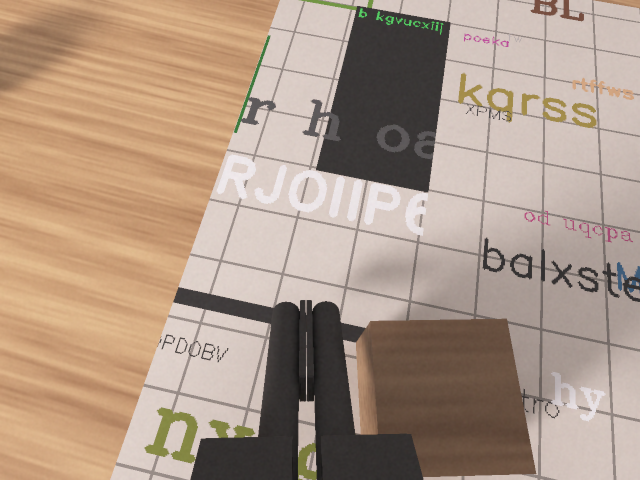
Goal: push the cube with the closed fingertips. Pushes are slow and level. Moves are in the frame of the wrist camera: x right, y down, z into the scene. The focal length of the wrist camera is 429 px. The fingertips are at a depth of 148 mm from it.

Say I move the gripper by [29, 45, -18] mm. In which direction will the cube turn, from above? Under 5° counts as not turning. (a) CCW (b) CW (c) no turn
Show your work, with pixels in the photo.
The push goes from [306, 310] to [397, 467].
In the photo, it goes mostly down.
The center of mass is at [429, 396].
The push's line passes left of the center of mass.
Pushing down, left of the center of mass, turns it counterclockwise.
Answer: a

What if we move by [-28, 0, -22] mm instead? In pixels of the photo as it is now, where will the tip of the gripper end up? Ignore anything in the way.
[208, 323]
